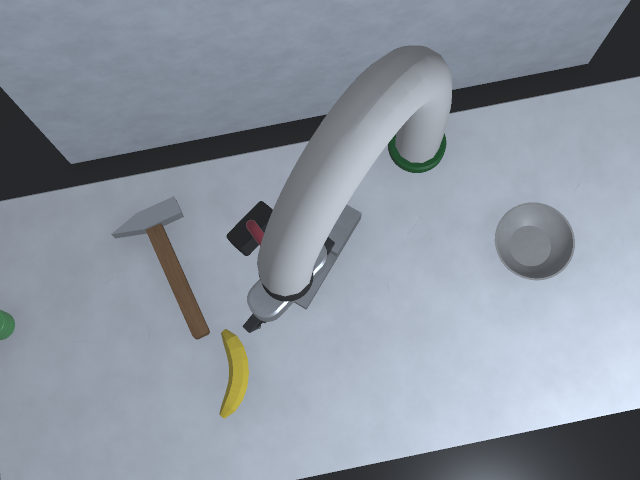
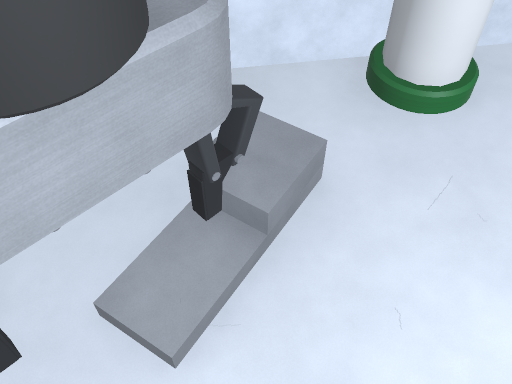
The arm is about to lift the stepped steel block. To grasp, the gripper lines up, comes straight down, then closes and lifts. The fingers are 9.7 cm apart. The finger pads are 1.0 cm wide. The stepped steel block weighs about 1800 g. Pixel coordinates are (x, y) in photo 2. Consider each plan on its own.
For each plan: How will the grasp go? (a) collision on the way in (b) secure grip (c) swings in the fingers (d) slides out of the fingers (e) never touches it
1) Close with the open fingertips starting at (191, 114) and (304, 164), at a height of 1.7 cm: a
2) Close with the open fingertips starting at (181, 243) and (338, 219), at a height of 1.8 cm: d
